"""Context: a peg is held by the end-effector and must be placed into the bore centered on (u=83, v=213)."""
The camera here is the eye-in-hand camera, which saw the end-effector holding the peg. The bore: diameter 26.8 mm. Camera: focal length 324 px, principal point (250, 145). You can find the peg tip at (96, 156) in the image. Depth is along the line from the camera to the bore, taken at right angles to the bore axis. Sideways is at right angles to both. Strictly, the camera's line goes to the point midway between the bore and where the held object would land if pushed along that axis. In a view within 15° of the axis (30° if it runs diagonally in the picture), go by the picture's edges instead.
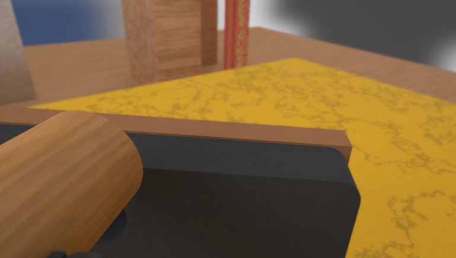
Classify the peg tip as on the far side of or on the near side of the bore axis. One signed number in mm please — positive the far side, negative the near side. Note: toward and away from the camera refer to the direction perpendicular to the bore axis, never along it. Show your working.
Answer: Tip at (96, 156), bore at (83, 213)
Gap along the axis ≈ 7.4 mm
Pushed straight in, it lands at (109, 142)
Its miss has a component of 73.8 px to the near side
Scale that way ≈ 2.66 px/mm
Offset = 73.8 / 2.66 = 27.7 mm
Final answer: -27.7

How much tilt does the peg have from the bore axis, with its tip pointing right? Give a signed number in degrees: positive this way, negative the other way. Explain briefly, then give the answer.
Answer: Tip at (96, 156)
20 mm back along its center line: (38, 205)
If it were straight, that would be at (50, 208)
The difference has a component of 11.1 px left
At about 5.49 px/mm, that's 11.1 / 5.49 = 2.0 mm
Its back end leans asin(2.0 / 20) = 6° that way, so its tip points right
Final answer: 6
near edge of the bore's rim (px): (104, 187)
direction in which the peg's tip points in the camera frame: [0.15, -0.45, 0.88]
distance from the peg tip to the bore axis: 28.6 mm
